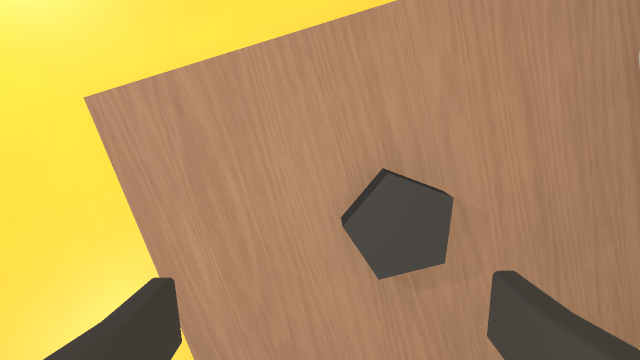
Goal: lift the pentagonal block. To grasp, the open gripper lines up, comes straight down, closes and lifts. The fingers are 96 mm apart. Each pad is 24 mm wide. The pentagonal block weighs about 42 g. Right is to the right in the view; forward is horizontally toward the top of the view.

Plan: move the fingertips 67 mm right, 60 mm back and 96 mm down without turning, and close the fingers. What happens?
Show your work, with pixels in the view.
Open fingertips: (356, 304) and (507, 302)
Their height above the table: 9 mm
Way in: clear.
Between the pads: nothing. They close 10 mm to the side of it.
Answer: The fingers miss it, and close on air.
